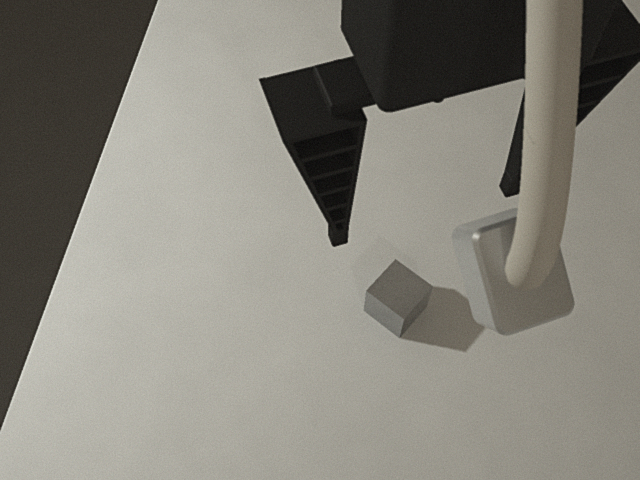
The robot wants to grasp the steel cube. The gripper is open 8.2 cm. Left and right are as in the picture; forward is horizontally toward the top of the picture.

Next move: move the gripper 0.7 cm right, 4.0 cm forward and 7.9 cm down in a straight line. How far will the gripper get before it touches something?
All the way
